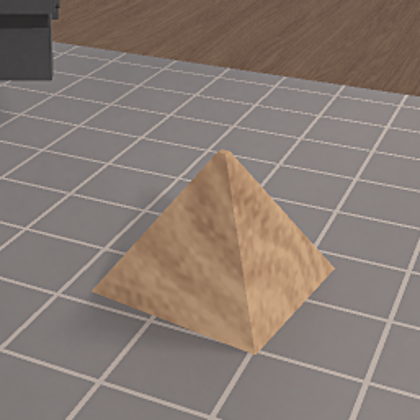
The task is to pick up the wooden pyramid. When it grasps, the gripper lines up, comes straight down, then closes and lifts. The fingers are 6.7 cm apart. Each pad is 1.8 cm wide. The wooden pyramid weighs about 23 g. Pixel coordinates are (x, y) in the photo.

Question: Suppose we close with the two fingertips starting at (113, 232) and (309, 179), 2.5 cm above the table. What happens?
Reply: It slips out of the fingers as they lift.
